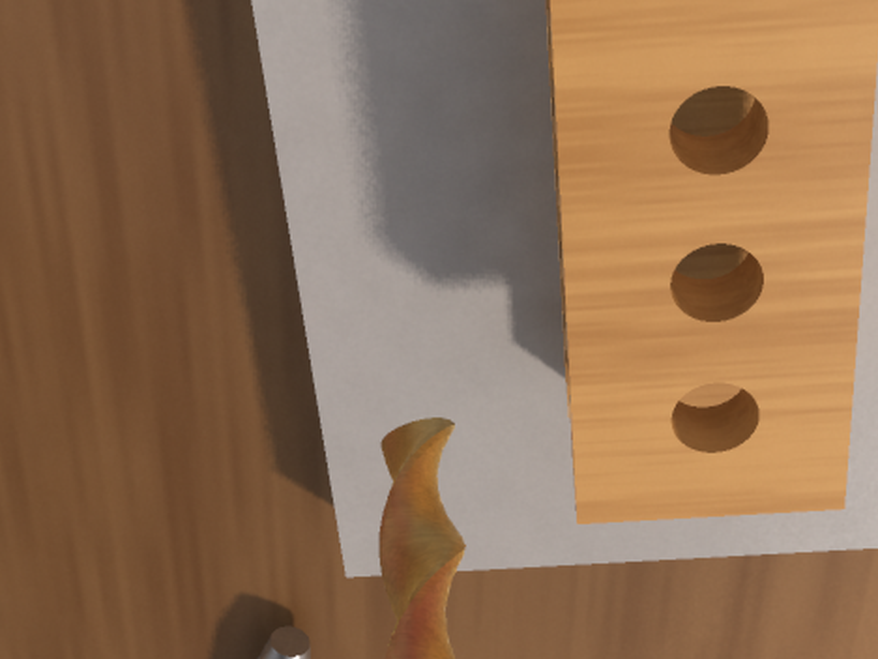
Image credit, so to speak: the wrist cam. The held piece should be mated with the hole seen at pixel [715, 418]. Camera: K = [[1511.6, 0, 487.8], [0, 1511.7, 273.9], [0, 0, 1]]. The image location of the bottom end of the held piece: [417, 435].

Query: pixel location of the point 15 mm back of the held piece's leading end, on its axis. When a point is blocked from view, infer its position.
[422, 538]

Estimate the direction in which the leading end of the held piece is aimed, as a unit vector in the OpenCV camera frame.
[-0.06, -0.48, 0.88]

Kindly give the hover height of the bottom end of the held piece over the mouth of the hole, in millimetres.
6.7

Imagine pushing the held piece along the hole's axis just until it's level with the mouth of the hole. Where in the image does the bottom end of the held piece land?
[420, 391]

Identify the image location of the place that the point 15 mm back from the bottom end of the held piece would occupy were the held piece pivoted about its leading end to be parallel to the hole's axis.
[411, 547]

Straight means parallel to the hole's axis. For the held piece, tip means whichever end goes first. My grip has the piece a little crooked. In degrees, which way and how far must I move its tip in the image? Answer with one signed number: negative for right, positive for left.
-3.8°

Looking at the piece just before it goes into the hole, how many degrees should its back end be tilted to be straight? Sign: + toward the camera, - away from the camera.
-3.5°

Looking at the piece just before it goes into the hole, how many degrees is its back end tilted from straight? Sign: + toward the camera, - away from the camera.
+3.5°

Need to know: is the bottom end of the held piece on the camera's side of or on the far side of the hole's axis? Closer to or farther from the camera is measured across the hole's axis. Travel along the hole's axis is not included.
camera's side

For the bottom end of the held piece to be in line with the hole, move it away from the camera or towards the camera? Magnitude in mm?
6.0 mm away
